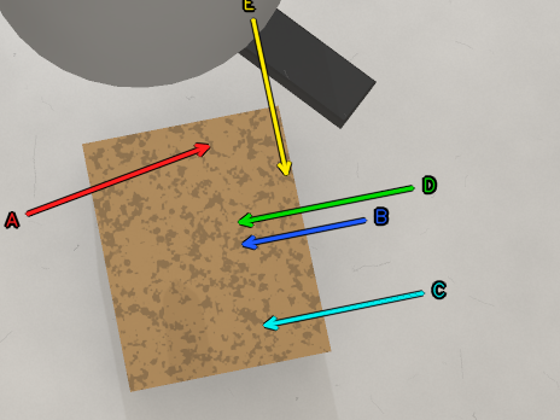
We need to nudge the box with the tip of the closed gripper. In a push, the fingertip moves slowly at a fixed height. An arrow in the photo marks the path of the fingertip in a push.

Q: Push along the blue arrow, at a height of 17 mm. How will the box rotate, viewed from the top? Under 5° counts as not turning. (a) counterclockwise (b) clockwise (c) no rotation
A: c

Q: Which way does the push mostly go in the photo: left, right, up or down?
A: left

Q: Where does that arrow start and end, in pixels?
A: From (364, 220) to (244, 244)
